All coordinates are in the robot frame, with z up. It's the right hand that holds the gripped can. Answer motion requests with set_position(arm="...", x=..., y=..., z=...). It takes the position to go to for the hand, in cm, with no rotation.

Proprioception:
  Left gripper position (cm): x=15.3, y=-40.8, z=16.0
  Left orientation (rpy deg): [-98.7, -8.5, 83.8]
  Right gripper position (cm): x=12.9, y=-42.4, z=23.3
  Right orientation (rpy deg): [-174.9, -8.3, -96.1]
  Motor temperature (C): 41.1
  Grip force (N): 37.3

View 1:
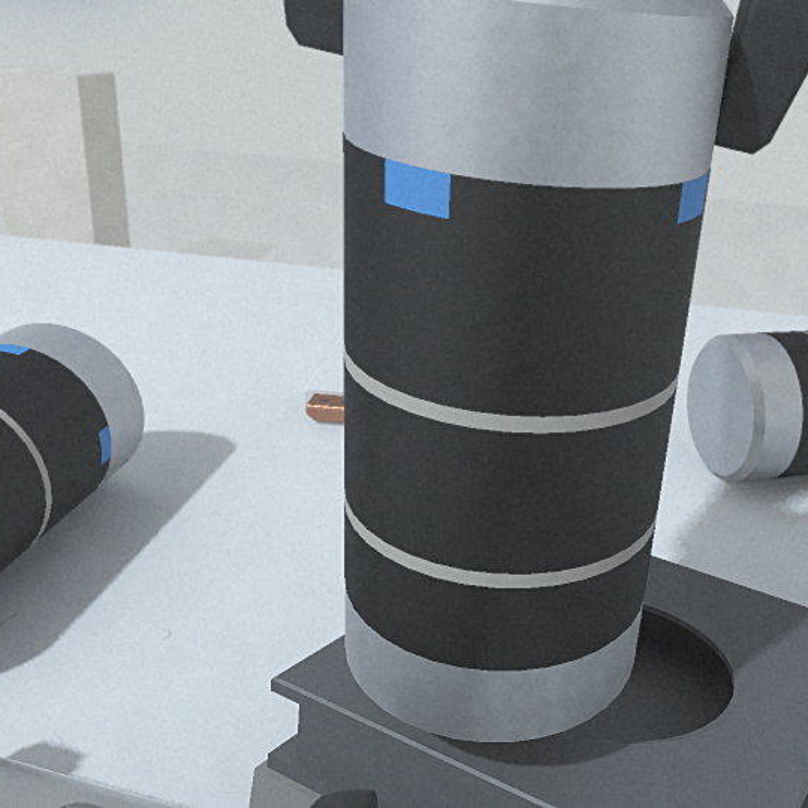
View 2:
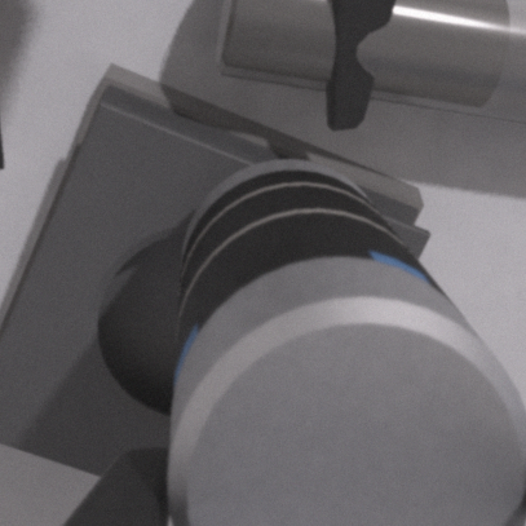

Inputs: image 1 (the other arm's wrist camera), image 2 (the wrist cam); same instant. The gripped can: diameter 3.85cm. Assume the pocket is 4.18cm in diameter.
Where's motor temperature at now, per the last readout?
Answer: 41.1 C
